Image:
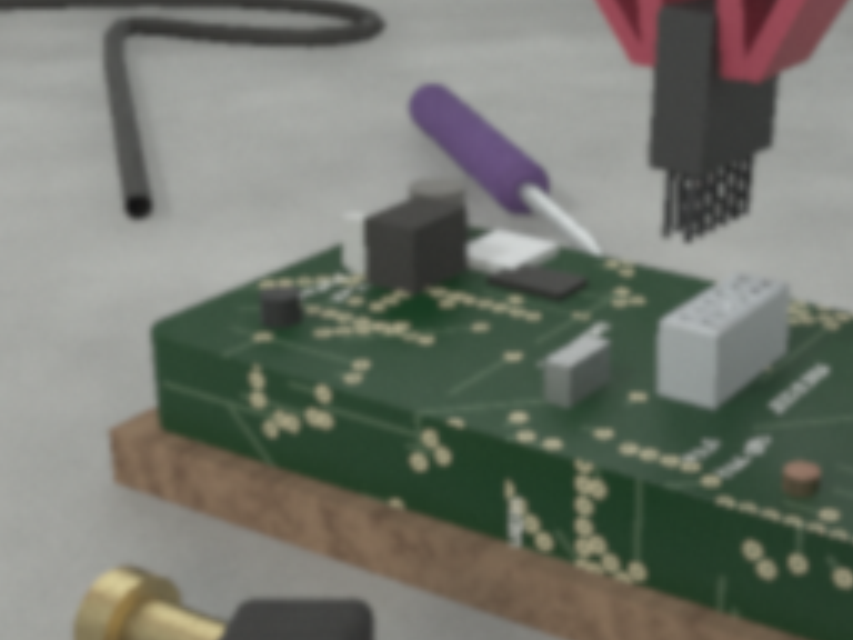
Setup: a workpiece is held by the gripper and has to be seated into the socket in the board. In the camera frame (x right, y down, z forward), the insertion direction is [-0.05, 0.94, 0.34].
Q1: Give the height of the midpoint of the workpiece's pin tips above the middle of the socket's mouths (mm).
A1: 7
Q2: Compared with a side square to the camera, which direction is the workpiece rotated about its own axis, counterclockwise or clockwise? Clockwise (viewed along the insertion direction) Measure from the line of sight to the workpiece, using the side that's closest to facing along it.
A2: clockwise
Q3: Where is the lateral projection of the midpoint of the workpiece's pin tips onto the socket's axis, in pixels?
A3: x=729, y=237
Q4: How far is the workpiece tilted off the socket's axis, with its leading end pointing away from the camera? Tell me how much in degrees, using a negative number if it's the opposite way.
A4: -1.6
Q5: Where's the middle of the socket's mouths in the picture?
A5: x=727, y=299
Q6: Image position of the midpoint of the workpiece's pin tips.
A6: x=706, y=225
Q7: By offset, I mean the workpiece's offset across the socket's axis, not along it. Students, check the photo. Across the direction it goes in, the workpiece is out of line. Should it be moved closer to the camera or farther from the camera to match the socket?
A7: Closer
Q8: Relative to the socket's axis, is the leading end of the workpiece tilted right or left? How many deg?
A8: 2.1° left
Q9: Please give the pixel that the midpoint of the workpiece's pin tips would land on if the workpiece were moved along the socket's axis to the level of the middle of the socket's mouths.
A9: x=704, y=285
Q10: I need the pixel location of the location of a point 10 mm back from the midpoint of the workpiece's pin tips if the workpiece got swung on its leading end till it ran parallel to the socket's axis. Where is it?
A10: x=710, y=133
